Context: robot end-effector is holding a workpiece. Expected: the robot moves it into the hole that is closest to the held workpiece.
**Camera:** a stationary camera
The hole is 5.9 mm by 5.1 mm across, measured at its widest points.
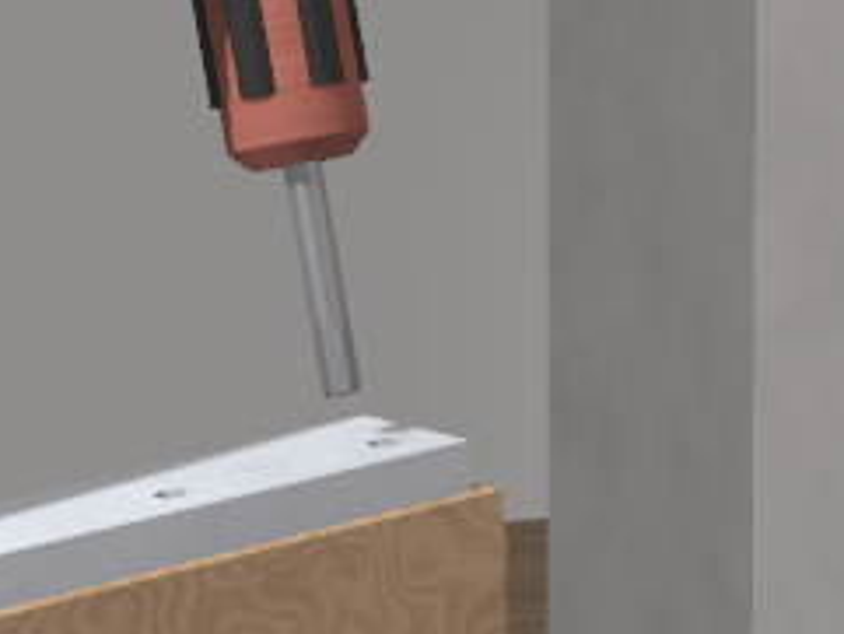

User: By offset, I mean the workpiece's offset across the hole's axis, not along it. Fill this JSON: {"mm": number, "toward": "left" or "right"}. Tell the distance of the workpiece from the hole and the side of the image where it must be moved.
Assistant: {"mm": 5.5, "toward": "right"}
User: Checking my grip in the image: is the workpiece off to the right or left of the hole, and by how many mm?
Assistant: Left, 5.5 mm
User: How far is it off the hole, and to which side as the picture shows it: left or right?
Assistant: 5.5 mm to the left
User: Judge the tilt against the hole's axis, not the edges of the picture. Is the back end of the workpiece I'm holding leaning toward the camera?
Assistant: No.
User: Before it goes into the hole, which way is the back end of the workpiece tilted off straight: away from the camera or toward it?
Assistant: The back end is tilted 11° away from the camera.
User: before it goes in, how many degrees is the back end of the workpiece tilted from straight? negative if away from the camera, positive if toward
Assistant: -11°
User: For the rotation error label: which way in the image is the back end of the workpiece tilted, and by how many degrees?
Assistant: Left, 5°
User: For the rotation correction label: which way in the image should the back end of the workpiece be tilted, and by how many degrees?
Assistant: Right, 5°
